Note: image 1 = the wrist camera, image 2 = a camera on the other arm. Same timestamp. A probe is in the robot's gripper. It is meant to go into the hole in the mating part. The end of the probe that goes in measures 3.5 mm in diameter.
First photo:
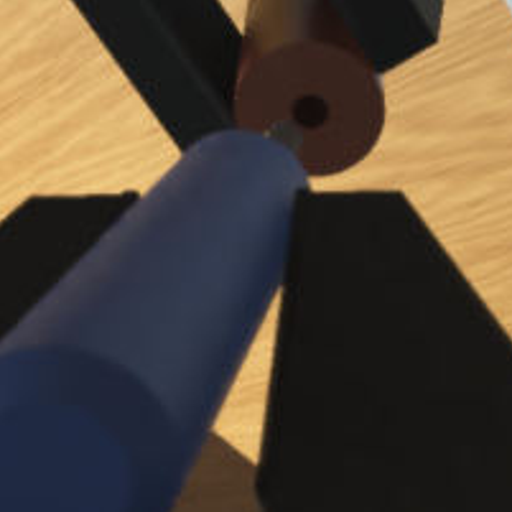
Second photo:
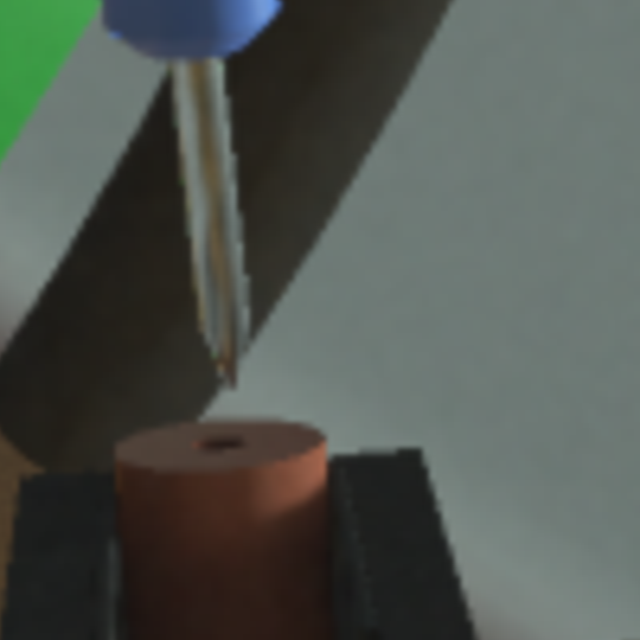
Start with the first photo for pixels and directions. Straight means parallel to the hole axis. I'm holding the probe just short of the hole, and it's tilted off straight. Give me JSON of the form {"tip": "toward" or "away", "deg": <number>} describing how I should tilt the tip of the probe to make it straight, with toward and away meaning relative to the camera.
{"tip": "toward", "deg": 14.4}
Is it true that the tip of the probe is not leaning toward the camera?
Yes
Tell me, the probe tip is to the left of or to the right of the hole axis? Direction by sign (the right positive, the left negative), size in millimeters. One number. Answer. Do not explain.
-1.7
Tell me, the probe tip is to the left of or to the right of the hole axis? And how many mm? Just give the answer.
Left, 1.7 mm
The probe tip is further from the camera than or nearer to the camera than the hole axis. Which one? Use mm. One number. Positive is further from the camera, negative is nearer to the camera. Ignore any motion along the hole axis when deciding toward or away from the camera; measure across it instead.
-0.4
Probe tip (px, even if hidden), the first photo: [292, 126]
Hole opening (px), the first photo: [310, 111]
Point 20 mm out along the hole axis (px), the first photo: [308, 209]
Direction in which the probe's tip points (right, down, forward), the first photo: [0.00, -0.33, 0.94]
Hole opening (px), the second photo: [219, 443]
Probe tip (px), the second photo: [232, 387]
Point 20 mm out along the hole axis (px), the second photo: [201, 172]
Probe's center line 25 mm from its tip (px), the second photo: [195, 60]
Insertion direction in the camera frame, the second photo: [0.08, 0.99, 0.08]
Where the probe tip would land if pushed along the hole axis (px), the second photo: [235, 446]
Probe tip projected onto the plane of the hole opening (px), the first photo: [293, 107]
